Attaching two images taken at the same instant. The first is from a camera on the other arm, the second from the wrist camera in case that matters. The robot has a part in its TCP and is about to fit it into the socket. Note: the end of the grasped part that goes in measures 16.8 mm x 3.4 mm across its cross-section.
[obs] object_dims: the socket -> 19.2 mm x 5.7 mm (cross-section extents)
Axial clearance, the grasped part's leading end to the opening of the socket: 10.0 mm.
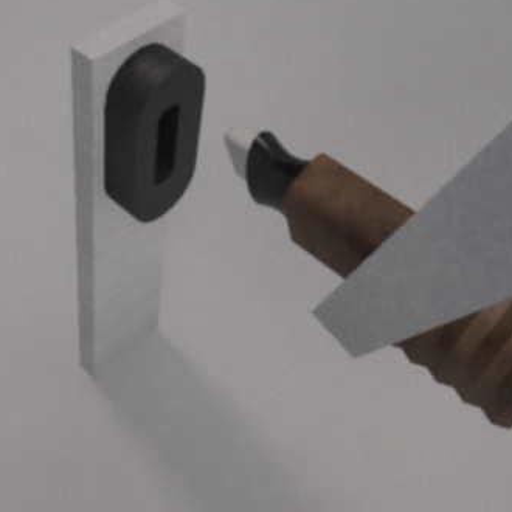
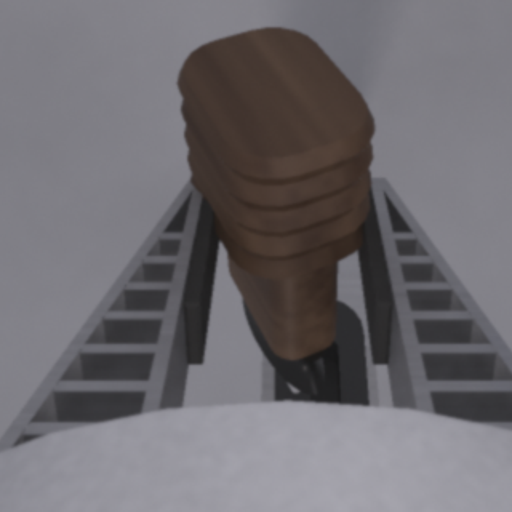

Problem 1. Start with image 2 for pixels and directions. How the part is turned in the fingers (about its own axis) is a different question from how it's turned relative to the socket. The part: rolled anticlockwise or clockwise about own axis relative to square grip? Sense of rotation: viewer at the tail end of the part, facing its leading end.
Anticlockwise
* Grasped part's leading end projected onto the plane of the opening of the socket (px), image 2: (283, 386)
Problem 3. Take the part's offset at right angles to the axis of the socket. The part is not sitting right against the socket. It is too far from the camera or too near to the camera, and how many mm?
Too near to the camera, by 1.3 mm.
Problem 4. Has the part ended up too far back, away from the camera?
No
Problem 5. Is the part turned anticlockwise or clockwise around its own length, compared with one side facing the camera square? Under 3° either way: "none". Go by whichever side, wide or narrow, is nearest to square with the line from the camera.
Anticlockwise
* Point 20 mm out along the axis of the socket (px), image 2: (328, 319)
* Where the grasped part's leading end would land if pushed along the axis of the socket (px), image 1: (195, 123)
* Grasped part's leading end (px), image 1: (235, 149)
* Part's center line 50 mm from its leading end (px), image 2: (274, 150)
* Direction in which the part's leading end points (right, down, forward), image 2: [0.02, 0.72, 0.70]
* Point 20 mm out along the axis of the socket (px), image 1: (248, 204)
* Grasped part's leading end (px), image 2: (282, 356)
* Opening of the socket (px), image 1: (166, 146)
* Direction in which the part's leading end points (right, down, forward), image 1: [-0.69, -0.52, 0.51]
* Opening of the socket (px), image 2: (325, 381)
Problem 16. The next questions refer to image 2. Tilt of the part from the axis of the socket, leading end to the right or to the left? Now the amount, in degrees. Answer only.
Right, 1°
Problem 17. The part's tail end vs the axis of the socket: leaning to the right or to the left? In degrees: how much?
Left, 1°
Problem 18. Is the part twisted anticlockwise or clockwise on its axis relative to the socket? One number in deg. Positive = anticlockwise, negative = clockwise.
+25
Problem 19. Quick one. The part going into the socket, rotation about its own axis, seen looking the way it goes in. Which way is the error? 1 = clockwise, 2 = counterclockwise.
2
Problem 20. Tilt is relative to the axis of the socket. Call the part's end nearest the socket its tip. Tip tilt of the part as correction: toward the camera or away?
As correction, the tip should be tilted 2° away from the camera.
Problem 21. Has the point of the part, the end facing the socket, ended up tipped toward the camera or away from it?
Toward the camera
